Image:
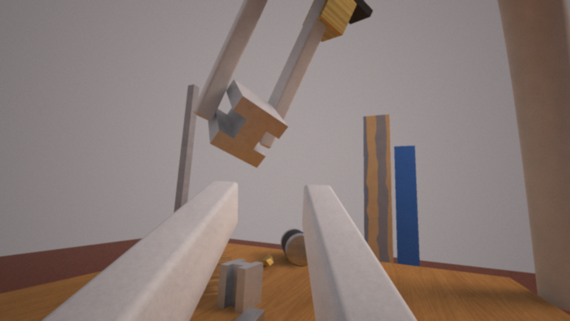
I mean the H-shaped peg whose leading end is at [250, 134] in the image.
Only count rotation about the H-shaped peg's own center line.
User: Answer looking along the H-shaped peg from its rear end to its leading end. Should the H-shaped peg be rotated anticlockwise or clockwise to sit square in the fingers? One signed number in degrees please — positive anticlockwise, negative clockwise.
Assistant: -5

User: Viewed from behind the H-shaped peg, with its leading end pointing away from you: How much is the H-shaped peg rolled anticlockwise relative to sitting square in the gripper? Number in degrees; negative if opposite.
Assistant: 5

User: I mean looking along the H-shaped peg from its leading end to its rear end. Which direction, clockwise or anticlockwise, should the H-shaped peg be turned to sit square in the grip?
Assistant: Anticlockwise

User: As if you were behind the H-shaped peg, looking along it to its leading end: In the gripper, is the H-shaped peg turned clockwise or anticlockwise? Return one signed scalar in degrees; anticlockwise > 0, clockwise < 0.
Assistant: 5
